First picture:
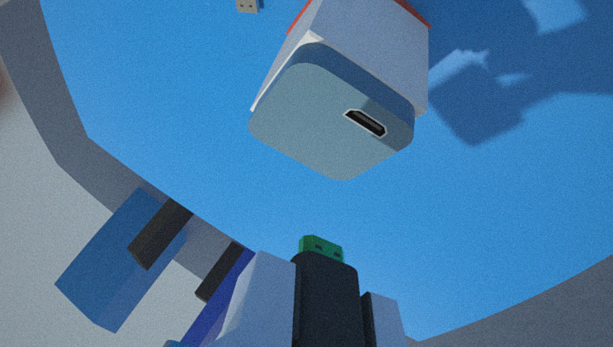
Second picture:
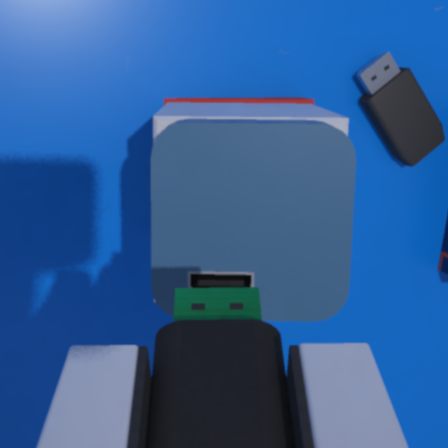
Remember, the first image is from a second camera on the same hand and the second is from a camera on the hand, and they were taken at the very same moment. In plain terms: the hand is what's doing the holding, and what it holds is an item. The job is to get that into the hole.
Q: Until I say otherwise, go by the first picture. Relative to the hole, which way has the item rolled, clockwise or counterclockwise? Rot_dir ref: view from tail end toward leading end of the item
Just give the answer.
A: counterclockwise

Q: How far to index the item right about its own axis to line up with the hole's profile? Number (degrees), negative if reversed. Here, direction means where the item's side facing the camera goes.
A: 2.0

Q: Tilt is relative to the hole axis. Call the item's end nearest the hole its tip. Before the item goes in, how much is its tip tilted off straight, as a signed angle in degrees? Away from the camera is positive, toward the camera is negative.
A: +23.4°

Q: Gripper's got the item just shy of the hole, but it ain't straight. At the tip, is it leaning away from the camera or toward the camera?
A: Away

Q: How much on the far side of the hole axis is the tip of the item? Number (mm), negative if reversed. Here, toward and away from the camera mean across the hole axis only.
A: 12

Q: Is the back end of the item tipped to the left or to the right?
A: right

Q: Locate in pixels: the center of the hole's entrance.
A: (367, 122)

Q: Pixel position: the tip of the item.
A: (323, 244)

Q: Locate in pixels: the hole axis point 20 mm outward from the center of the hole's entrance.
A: (356, 174)

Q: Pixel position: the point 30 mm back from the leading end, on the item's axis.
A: (325, 336)

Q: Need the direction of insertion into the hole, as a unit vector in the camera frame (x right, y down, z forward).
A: [0.25, -0.82, 0.51]

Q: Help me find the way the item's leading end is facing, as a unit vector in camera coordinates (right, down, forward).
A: [0.02, -0.58, 0.81]

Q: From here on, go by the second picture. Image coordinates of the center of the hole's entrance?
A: (220, 284)

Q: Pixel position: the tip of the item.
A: (217, 295)

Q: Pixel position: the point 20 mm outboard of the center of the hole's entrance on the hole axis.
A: (222, 320)

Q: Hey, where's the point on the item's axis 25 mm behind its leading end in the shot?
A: (219, 437)

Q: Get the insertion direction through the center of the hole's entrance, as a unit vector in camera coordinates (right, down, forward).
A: [0.02, -0.16, 0.99]

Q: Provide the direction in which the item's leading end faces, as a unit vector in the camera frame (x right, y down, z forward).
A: [0.02, -0.58, 0.81]

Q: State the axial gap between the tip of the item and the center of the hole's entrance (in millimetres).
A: 38 mm

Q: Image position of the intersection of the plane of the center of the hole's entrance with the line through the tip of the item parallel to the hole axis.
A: (214, 232)

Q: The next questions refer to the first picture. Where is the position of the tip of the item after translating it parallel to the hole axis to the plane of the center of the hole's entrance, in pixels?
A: (348, 141)
